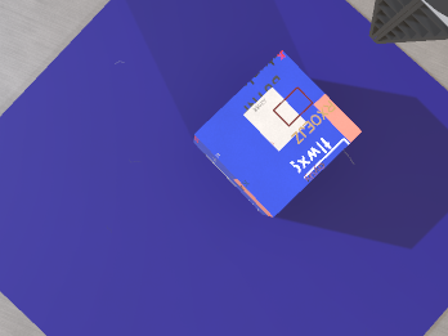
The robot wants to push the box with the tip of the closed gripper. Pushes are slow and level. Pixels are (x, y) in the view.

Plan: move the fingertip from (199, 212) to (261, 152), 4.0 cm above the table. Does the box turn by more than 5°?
No.
